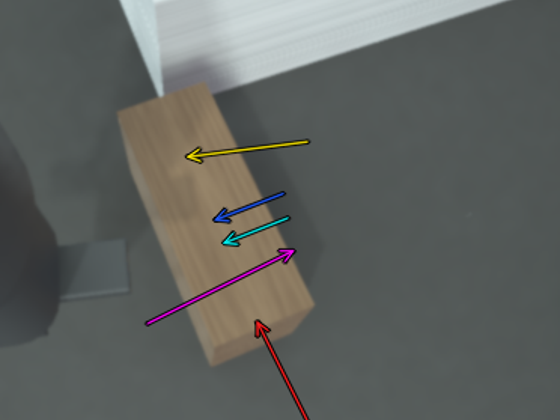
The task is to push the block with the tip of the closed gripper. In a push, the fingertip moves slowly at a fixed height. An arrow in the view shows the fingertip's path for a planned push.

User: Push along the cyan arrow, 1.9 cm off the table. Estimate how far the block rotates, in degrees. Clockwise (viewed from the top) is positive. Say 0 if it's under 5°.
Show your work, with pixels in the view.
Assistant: The push goes from [288, 217] to [224, 243].
In the view, it goes mostly left.
The center of mass is at [207, 227]. Projected to the push's height, it's at [207, 236].
The push's line passes below the center of mass.
Pushing left, below the center of mass, turns it clockwise.
Answer: 15
